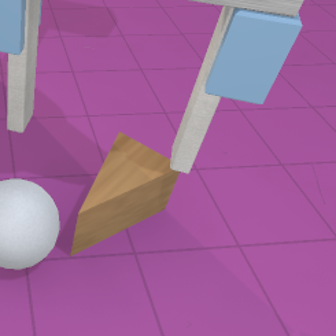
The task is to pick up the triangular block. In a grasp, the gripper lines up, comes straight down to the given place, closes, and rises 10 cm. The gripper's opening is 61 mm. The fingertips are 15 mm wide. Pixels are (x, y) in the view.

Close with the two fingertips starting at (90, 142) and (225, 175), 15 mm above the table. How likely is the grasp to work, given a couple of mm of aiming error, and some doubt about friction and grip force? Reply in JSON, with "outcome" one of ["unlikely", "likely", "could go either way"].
{"outcome": "could go either way"}
